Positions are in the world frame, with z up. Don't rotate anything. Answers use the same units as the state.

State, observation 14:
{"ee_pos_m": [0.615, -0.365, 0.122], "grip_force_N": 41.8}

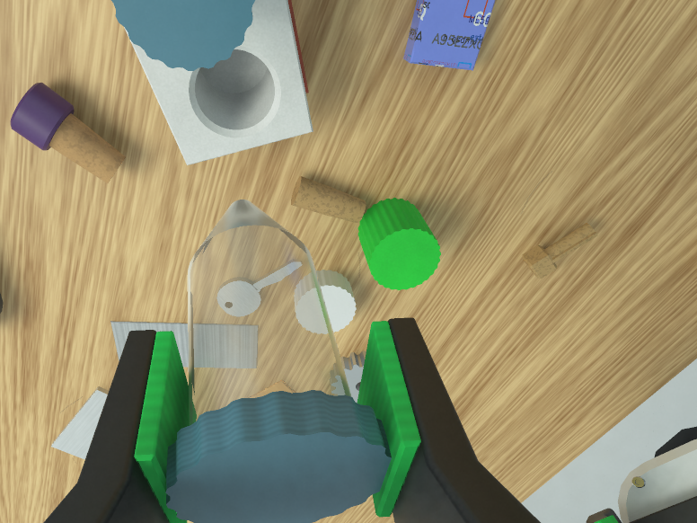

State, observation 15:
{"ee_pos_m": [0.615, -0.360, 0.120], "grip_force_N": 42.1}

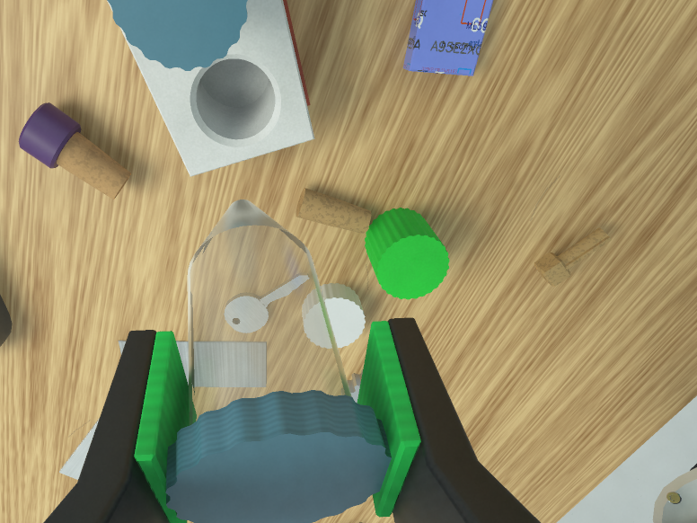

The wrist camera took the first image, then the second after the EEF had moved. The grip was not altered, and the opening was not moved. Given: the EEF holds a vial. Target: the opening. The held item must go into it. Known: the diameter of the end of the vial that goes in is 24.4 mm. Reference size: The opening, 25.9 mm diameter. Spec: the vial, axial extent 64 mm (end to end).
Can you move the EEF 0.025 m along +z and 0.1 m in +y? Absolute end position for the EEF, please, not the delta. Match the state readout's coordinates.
[0.615, -0.260, 0.145]
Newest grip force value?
42.1 N
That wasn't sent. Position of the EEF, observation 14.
[0.615, -0.365, 0.122]
